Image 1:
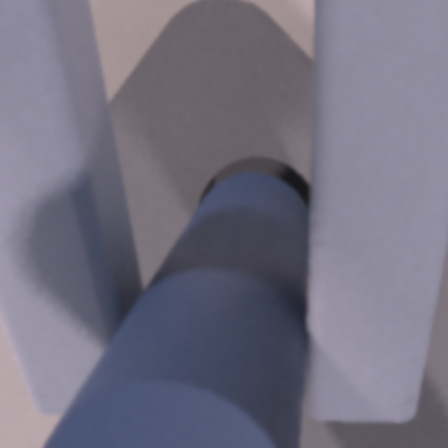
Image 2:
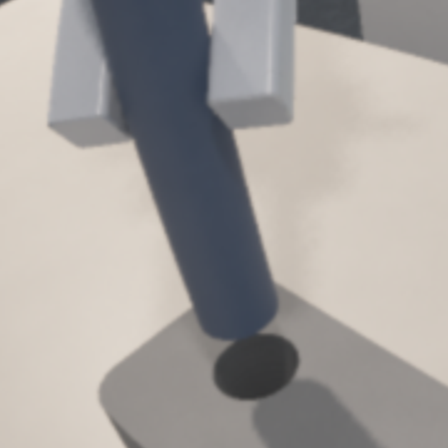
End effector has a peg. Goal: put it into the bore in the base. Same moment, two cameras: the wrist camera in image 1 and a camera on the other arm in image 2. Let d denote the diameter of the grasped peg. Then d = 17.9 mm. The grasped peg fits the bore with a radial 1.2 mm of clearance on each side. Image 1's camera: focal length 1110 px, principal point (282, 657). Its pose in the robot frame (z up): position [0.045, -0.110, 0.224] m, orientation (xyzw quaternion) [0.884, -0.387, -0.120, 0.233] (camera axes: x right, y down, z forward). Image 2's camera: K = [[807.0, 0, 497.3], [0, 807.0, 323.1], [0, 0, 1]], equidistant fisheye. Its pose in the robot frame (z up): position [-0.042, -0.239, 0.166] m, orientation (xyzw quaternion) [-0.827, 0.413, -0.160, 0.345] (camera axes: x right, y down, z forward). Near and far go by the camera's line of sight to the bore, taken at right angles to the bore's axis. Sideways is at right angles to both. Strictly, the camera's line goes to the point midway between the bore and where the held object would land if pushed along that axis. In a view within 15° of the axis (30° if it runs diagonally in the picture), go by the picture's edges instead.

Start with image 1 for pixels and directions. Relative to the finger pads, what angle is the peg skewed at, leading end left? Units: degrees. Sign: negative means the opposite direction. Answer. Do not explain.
-1

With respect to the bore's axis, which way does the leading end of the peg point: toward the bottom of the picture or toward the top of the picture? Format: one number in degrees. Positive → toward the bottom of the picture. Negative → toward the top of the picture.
0

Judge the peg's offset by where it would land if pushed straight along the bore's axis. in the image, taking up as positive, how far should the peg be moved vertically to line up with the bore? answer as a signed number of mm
-0.9 mm
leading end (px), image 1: (253, 238)
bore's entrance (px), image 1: (258, 226)
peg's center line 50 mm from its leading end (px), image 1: (225, 323)
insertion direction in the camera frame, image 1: [0.03, -0.51, 0.86]
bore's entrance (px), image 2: (255, 365)
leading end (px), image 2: (238, 309)
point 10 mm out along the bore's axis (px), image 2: (244, 334)
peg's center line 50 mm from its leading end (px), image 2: (174, 102)
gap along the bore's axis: 16.5 mm
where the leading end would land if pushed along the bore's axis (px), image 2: (256, 362)
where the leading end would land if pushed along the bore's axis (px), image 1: (259, 219)
